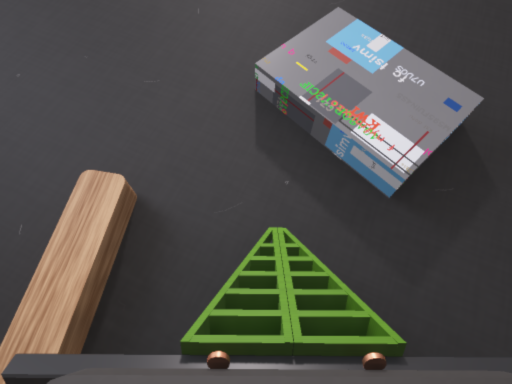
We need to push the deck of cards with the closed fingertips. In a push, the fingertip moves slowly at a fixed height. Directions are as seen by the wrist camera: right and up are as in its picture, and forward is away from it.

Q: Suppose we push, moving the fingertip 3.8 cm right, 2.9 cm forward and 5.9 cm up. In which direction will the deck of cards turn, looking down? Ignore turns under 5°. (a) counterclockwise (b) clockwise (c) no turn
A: c

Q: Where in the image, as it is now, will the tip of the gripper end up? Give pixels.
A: (349, 106)

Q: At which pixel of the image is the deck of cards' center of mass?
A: (361, 93)

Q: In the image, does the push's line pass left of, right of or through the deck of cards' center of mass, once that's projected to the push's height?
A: Through it

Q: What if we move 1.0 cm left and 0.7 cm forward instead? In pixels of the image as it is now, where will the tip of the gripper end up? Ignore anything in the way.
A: (252, 229)

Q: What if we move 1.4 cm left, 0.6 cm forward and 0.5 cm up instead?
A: (243, 218)
